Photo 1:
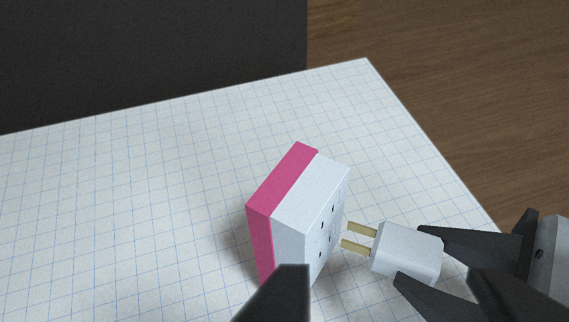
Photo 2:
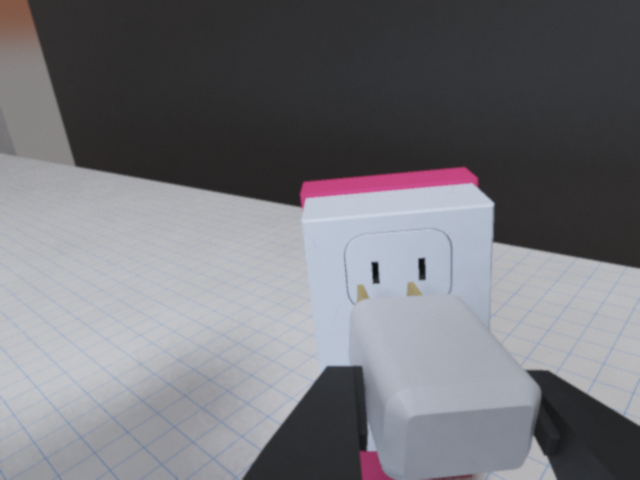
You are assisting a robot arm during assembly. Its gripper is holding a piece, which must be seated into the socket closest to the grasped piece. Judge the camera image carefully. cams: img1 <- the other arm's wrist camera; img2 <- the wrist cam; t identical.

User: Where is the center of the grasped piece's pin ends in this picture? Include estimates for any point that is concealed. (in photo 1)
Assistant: [344, 233]
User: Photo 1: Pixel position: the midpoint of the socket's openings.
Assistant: [327, 216]
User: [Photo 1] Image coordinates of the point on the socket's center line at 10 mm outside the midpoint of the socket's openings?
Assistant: [343, 224]
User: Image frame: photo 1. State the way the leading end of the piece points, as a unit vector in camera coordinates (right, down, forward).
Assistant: [-0.93, -0.27, 0.26]
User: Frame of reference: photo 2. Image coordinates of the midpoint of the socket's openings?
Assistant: [398, 271]
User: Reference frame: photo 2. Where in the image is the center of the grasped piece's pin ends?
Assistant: [384, 293]
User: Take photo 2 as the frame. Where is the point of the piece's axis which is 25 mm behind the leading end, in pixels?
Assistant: [415, 350]
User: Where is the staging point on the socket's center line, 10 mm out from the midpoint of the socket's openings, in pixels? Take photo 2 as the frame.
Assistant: [403, 287]
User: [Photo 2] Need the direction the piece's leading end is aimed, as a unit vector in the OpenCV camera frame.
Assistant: [-0.12, -0.34, 0.93]
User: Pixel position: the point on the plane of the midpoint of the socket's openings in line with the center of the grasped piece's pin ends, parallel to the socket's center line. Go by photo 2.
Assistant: [379, 272]
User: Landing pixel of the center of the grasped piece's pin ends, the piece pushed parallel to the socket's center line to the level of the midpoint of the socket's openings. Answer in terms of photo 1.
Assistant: [323, 223]
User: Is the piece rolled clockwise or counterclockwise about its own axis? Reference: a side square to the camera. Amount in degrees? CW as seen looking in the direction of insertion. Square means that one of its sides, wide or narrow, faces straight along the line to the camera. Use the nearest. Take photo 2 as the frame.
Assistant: 29 deg clockwise
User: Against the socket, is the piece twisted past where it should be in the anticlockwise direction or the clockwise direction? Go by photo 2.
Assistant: clockwise
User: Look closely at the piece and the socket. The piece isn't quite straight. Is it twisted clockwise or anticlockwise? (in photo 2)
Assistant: clockwise
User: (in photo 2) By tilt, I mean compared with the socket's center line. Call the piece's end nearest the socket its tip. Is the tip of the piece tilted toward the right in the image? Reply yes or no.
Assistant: no
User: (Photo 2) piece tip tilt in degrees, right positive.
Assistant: -9
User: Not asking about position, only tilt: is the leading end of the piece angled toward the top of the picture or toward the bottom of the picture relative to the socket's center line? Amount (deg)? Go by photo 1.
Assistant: 8 deg down
